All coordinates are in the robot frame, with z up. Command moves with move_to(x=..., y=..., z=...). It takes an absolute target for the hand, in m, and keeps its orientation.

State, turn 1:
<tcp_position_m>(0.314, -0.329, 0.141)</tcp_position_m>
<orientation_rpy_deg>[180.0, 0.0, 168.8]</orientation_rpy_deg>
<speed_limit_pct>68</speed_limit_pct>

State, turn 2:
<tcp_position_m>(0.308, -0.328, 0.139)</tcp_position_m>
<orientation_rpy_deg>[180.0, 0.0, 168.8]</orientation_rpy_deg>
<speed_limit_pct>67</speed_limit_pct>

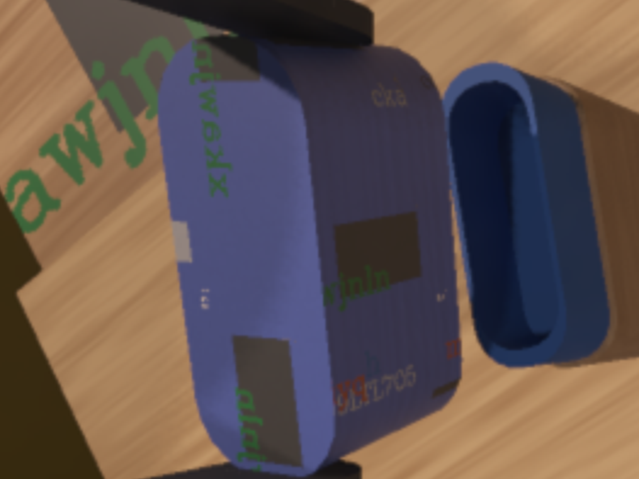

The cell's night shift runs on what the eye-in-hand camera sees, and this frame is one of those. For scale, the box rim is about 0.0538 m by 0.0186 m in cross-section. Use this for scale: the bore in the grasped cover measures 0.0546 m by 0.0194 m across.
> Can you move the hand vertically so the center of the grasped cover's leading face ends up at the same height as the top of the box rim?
move_to(x=0.308, y=-0.328, z=0.118)
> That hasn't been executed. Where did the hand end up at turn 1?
(0.314, -0.329, 0.141)
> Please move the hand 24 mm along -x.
move_to(x=0.284, y=-0.328, z=0.139)
